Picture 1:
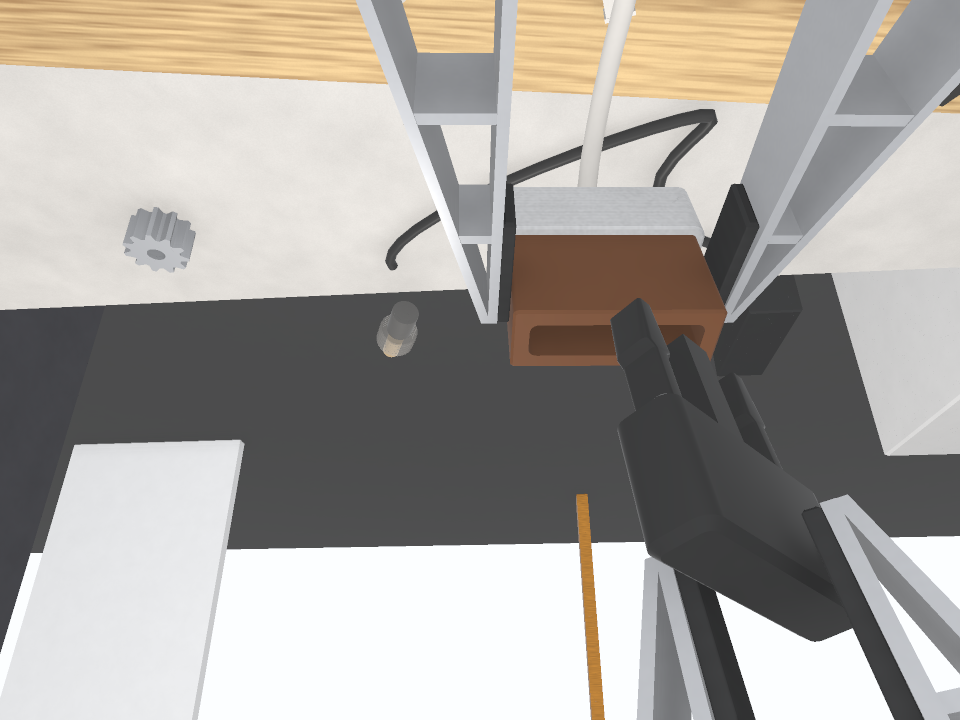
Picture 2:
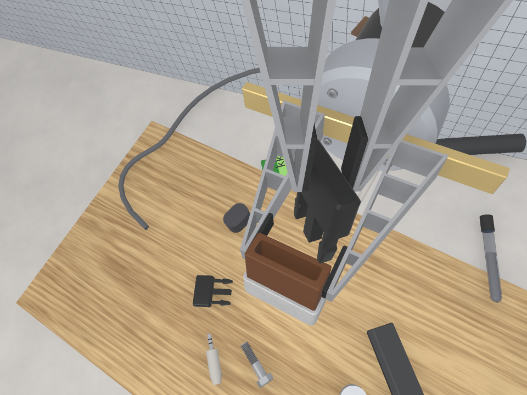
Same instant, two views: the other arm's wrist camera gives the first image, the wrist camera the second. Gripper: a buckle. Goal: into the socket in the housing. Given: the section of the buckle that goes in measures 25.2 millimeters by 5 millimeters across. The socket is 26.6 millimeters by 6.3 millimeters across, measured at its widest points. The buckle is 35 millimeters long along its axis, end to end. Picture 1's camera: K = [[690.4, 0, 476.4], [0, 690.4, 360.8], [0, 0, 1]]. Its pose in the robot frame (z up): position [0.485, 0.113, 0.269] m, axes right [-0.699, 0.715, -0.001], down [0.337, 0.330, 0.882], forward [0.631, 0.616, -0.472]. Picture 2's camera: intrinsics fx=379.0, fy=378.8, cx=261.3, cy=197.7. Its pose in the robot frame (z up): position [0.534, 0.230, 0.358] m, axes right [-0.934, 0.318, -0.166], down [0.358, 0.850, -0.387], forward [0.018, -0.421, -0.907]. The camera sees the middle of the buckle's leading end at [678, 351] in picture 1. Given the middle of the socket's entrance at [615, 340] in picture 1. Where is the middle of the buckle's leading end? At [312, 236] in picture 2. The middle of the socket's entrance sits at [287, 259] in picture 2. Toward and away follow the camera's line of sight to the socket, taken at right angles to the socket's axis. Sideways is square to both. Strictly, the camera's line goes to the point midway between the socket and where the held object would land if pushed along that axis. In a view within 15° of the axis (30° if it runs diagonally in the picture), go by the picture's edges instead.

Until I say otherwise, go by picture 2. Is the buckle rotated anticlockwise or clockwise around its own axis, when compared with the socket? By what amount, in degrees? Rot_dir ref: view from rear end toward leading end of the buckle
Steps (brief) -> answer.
Across its leading end, its midline runs from [305, 238] to [318, 234]
Matched to the socket, that would run from [309, 241] to [314, 231]
So it's rolled about 41° clockwise
Answer: 41° clockwise
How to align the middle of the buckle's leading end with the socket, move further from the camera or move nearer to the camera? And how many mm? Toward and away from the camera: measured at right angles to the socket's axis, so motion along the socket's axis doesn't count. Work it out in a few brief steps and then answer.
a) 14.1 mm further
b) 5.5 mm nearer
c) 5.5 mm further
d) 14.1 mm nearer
Picture 2: leading end at [312, 236], socket at [287, 259]
Picture 1: leading end at [678, 351], socket at [615, 340]
Let g be the gap along the axis, d the offset away from picture 2's camera, and s the offset to the right in picture 2
s ≈ 7.8 mm
In picture 2 it looks 9.4 mm out along the axis: 0.48 g + 0.88 d - 0.05 s = 9.4
In picture 1 it looks 3.3 mm out along the axis: 0.7 g - 0.71 d - 0.01 s = 3.3
Solving: g = 10.4 mm, d = 5.5 mm
Answer: b
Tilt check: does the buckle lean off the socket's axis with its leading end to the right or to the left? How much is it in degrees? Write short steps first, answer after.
Leading end at [312, 236]
30 mm back along its center line: [324, 180]
If it were straight, that would be at [321, 183]
The difference has a component of 2.9 px to the right
At about 3.33 px/mm, that's 2.9 / 3.33 = 0.9 mm
Its rear end leans asin(0.9 / 30) = 2° that way, so its leading end points to the left
Answer: 2° left
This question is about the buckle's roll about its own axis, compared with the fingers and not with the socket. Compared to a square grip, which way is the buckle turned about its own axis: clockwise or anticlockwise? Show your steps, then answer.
Across its leading end, its midline runs from [305, 238] to [318, 234]
Square in the fingers, that would run from [305, 236] to [318, 236]
So it's rolled about 19° anticlockwise
Answer: Anticlockwise
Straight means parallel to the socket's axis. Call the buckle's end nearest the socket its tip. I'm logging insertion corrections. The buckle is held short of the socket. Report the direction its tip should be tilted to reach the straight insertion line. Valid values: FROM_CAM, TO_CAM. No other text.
FROM_CAM
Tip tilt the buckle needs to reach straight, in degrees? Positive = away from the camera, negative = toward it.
+2°
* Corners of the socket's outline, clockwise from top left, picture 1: [530, 325], [707, 324], [697, 355], [527, 355]
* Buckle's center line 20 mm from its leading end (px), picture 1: [722, 468]
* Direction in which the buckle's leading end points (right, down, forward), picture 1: [-0.03, -0.67, 0.74]
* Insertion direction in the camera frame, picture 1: [-0.02, -0.71, 0.71]
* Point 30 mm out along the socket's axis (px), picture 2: [291, 214]
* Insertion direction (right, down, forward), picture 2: [0.01, 0.61, 0.79]
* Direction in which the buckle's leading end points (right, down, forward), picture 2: [-0.02, 0.64, 0.77]
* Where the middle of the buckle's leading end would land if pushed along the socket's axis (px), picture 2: [309, 250]
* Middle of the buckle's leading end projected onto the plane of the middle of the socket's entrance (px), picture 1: [662, 301]
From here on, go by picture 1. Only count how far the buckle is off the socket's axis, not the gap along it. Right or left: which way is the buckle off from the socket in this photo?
It's off to the right.
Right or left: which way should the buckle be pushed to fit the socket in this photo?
It should be pushed to the left.
